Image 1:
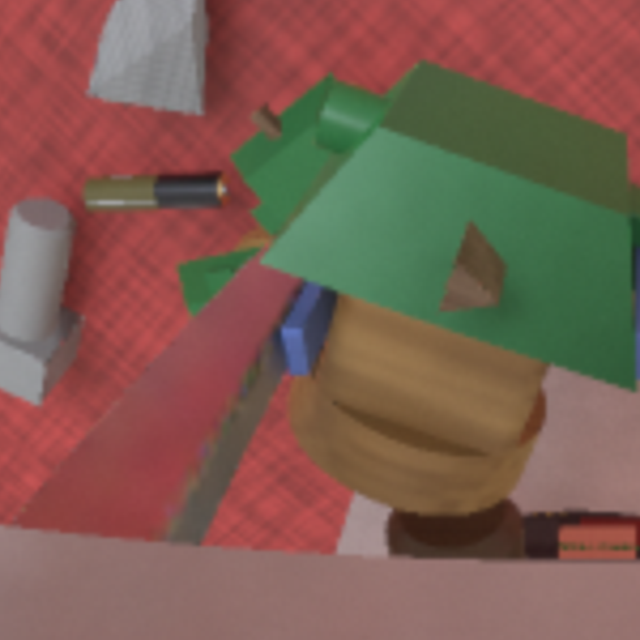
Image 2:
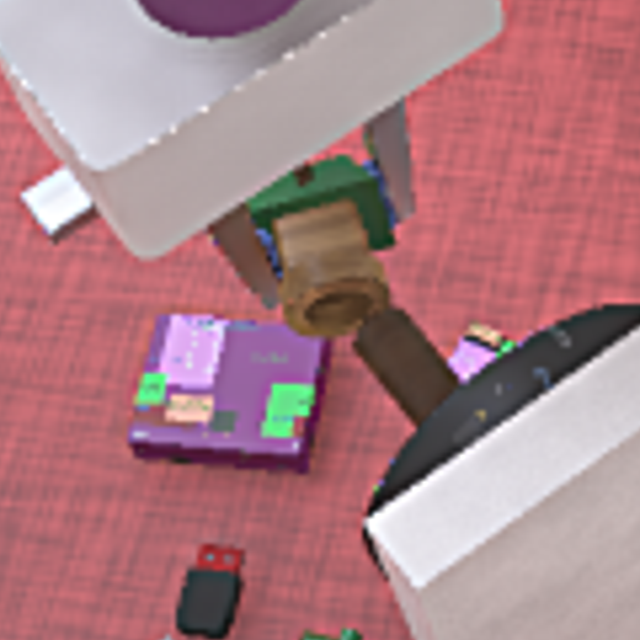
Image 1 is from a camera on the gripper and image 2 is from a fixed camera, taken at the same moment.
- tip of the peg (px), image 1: [452, 512]
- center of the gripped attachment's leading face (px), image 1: [406, 431]
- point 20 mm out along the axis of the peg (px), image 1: [436, 374]
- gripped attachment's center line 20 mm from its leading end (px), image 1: [456, 289]
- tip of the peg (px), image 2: [375, 325]
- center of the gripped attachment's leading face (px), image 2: [338, 309]
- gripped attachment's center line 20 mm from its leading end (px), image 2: [323, 246]
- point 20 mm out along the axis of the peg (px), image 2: [333, 273]
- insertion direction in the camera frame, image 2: [0.61, 0.67, -0.43]
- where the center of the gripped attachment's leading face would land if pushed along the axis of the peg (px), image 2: [362, 338]
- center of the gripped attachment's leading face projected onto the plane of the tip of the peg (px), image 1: [416, 503]
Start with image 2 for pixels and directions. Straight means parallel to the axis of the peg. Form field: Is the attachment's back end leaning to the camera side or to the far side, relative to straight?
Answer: The back end leans 5° to the far side.
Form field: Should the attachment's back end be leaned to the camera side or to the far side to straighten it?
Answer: The back end should be leaned 5° to the camera side.
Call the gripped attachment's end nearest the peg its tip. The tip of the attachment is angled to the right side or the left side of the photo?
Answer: It is angled to the left side.
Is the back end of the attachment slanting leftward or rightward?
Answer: It slants rightward.
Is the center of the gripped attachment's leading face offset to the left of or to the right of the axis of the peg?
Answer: left
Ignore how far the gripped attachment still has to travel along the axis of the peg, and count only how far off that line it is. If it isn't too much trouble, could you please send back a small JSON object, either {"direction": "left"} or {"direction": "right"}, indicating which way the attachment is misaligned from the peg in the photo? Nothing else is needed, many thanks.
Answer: {"direction": "left"}
